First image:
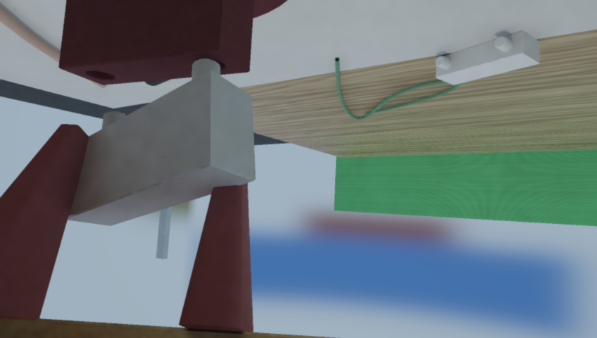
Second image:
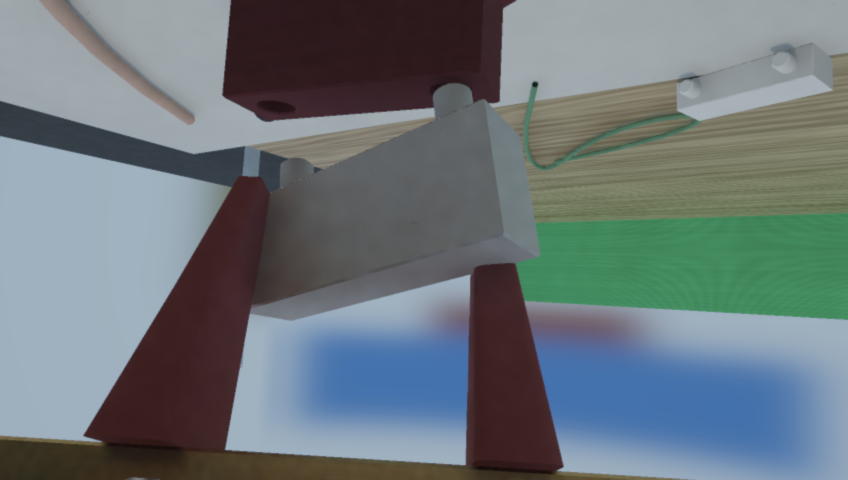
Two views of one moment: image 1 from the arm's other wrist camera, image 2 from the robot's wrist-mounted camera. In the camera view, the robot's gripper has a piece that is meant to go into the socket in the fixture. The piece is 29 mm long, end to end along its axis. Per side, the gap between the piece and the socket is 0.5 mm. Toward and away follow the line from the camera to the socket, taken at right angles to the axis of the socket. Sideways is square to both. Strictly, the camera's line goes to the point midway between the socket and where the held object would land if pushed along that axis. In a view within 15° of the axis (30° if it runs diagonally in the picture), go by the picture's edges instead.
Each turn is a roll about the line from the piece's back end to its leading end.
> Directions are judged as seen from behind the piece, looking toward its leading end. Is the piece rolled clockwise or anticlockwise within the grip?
Anticlockwise
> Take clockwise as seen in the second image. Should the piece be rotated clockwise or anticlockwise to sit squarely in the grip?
Clockwise
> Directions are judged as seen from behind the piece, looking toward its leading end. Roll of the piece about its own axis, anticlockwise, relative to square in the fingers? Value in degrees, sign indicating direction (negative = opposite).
32
